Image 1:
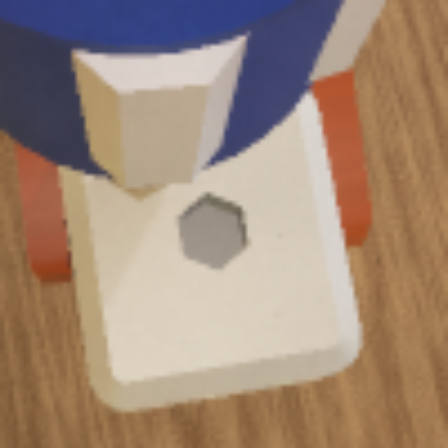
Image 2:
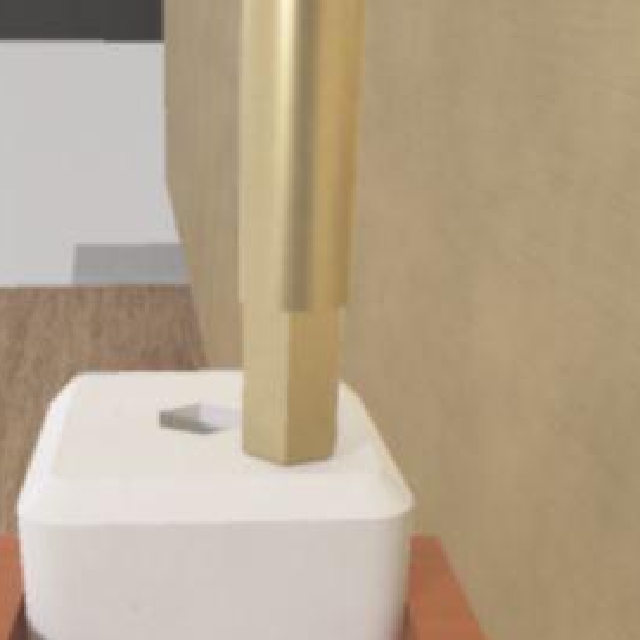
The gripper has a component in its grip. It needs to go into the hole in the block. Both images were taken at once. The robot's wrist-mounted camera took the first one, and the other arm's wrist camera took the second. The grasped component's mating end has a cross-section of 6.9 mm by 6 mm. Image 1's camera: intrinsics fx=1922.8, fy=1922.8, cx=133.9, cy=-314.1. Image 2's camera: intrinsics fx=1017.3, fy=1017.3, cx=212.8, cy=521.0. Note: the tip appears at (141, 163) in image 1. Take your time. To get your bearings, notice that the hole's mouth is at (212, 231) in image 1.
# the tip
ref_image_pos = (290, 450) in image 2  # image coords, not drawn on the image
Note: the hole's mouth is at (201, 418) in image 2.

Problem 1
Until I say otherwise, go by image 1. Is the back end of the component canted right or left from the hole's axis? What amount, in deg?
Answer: 0.0°

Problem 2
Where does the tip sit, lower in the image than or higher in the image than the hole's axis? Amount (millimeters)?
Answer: Higher, 6.1 mm

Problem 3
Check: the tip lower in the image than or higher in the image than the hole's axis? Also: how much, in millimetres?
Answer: Higher, 6.1 mm

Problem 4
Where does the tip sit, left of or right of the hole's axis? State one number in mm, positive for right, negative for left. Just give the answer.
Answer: -6.7

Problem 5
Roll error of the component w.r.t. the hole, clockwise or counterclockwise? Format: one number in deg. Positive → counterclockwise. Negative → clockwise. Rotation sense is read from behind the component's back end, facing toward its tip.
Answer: -11.5

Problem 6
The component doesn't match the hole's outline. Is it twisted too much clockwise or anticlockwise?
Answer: clockwise
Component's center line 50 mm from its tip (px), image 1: (139, 67)
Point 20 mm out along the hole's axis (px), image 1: (220, 207)
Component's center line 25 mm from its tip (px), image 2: (302, 30)
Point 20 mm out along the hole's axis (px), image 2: (199, 121)
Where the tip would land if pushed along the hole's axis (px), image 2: (289, 452)
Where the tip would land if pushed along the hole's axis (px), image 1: (141, 164)
